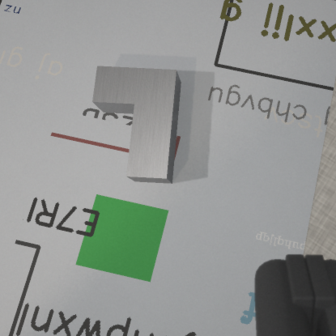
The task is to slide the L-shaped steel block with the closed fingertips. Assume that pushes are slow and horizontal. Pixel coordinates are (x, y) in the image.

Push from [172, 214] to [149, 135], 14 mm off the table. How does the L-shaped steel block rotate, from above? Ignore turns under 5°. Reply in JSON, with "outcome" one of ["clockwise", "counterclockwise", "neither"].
{"outcome": "neither"}
